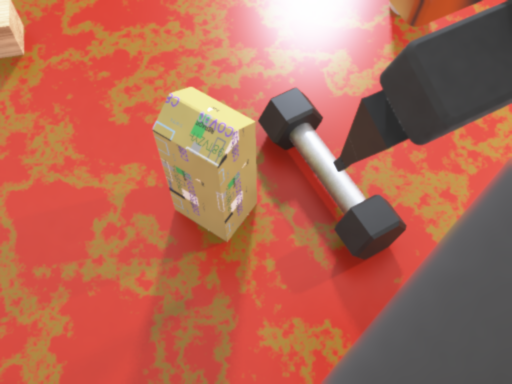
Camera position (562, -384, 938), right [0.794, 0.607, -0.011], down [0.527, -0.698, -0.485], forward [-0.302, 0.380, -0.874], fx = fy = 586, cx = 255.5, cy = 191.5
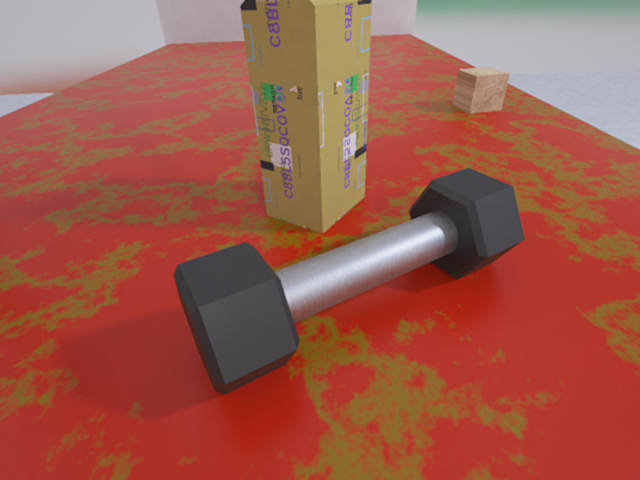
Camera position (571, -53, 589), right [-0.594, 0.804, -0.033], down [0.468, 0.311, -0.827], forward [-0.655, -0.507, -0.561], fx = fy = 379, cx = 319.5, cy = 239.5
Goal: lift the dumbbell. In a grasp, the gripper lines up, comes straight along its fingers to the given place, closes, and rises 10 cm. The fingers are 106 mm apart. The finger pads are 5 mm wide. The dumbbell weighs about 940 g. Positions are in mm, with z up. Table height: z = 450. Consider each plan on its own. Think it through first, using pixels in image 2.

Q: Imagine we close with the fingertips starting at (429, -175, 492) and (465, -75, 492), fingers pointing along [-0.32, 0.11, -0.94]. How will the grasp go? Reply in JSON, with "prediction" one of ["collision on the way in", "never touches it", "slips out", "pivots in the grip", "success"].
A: Open fingertips: (299, 195) and (455, 305)
Their height above the table: 42 mm
Way in: clear.
Between the pads: nothing. They close 5 mm short of it.
Answer: {"prediction": "never touches it"}

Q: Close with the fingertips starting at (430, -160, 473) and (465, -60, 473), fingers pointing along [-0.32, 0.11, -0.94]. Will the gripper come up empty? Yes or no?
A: Open fingertips: (322, 232) and (487, 359)
Their height above the table: 23 mm
Way in: clear.
The fingers overlap it by 15 mm from their tips.
Width at the pads: 23 mm
Once gripped, the pads press on it head-on.
Weight: about 940 g
Center of mass: (365, 263)
The pads can hold that.
Answer: No
